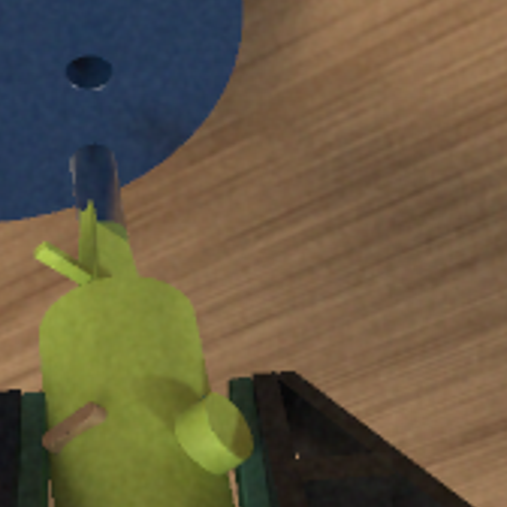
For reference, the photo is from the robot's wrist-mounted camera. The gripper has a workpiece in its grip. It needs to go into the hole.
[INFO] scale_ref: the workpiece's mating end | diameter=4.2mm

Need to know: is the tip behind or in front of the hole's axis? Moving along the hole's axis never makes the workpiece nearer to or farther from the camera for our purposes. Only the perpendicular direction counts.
Behind
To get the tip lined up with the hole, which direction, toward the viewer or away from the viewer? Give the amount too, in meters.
0.003 m toward
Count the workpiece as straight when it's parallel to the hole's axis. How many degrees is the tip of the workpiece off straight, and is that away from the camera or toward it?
6.0°, away from the camera
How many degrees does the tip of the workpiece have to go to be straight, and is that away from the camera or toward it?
6.0°, toward the camera
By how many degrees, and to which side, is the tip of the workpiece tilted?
4.6° to the left
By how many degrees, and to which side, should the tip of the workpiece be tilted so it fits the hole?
4.6° to the right
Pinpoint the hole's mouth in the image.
(89, 73)
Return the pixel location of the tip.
(92, 159)
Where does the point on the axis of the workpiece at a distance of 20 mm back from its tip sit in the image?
(116, 322)
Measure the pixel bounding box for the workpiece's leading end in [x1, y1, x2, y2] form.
[70, 143, 114, 176]
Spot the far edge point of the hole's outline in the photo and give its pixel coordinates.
(89, 89)
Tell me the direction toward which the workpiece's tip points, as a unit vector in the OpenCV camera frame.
[-0.15, -0.63, 0.76]
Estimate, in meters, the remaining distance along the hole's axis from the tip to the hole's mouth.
0.009 m
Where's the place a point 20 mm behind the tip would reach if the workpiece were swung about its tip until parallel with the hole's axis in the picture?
(97, 339)
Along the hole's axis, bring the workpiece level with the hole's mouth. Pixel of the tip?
(90, 94)
